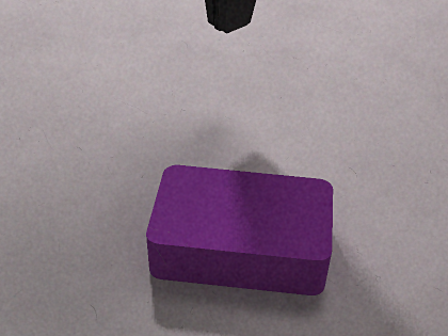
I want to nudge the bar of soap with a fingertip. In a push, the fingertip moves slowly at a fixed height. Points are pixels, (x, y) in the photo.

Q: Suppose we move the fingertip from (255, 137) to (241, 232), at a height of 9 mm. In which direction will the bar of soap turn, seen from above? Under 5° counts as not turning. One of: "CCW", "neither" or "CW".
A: neither
